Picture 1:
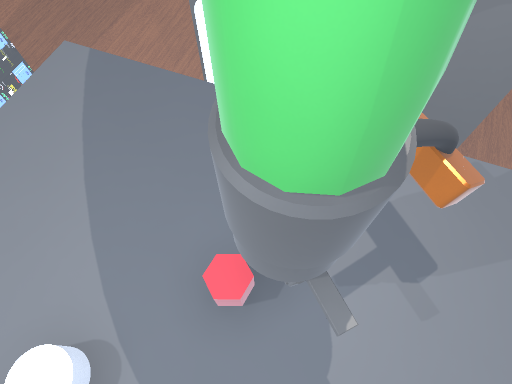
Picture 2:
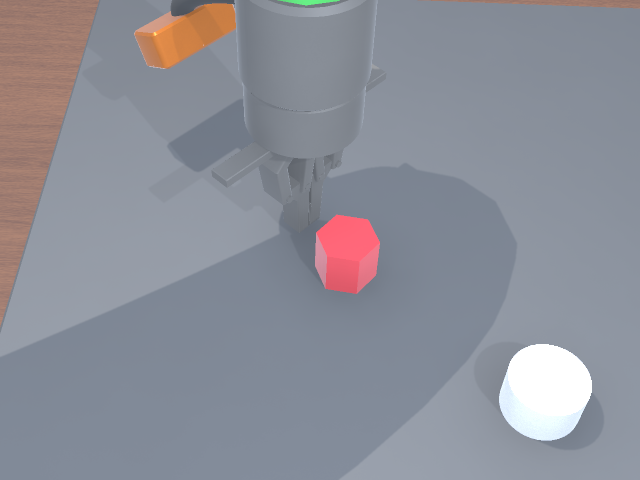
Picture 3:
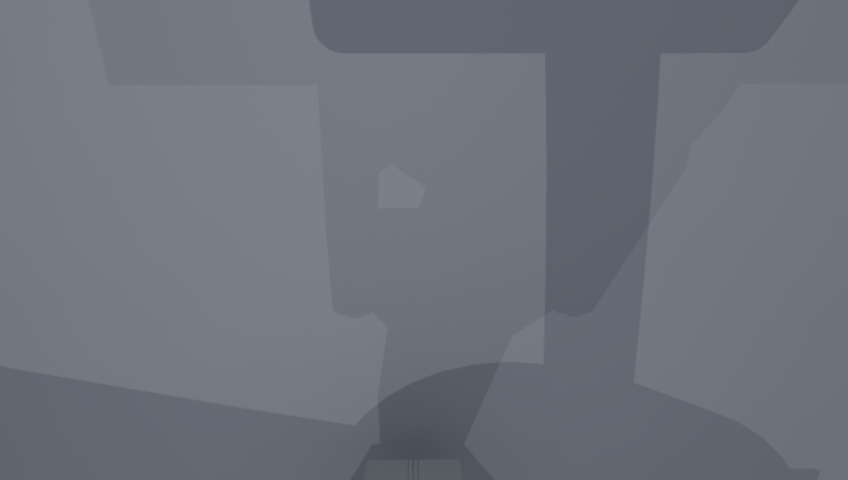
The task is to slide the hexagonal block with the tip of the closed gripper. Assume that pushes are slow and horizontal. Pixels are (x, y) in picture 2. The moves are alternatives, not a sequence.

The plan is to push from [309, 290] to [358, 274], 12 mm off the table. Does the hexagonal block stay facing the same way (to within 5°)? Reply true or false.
false

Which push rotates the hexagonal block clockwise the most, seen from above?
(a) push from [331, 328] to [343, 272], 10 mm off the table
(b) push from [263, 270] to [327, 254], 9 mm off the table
(b)

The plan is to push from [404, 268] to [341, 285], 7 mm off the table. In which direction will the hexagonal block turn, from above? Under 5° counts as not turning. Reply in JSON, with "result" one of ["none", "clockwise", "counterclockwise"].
{"result": "clockwise"}

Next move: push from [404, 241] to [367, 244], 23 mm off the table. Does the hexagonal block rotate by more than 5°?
No.

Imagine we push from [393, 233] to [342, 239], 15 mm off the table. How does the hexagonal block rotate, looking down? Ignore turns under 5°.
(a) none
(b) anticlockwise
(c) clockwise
b

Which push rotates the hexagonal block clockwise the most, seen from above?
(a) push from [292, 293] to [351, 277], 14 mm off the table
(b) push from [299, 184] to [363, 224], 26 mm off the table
(b)

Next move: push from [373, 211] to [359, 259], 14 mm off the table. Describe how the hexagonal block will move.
It slides, and turns clockwise by about 40° (seen from above).

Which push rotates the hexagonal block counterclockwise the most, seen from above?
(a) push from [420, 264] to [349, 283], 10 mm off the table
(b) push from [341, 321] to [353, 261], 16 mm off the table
(b)
